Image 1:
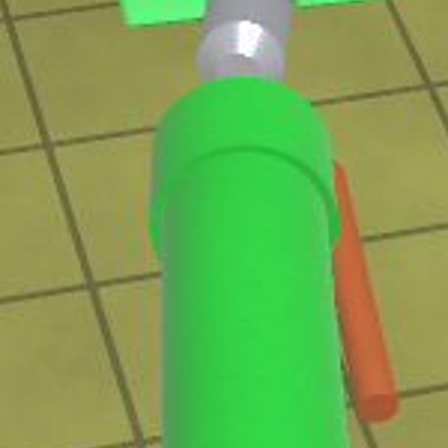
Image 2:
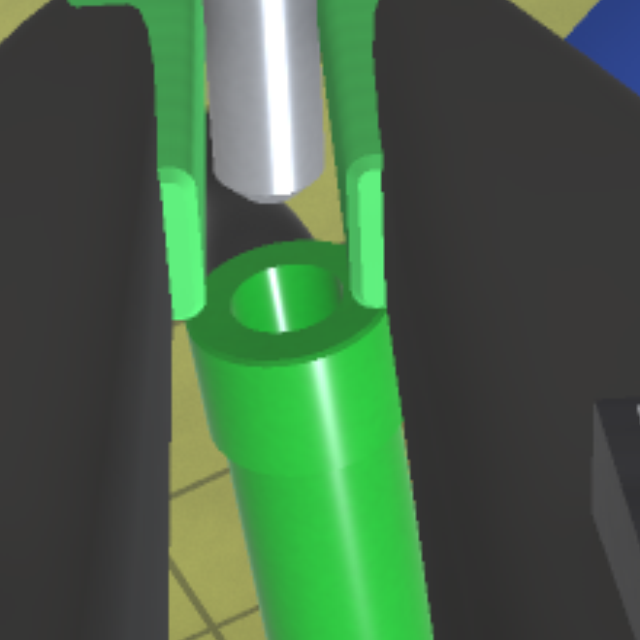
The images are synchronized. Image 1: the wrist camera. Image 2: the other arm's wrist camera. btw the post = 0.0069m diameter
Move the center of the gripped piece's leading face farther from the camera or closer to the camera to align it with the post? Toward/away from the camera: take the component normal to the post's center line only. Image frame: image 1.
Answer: Closer

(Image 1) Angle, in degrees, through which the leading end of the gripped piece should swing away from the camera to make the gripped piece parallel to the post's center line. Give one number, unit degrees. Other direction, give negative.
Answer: -2
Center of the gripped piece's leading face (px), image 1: (240,157)
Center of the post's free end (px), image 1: (239,74)
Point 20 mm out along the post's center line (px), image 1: (217,233)
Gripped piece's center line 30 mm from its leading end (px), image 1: (253,418)
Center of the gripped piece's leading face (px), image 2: (286,297)
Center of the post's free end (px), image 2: (270,187)
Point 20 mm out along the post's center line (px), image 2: (285,438)
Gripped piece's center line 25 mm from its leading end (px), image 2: (340,582)
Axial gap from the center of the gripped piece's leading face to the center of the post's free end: 9 mm
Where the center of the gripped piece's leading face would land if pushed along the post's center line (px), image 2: (280,177)
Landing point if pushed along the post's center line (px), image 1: (249,87)
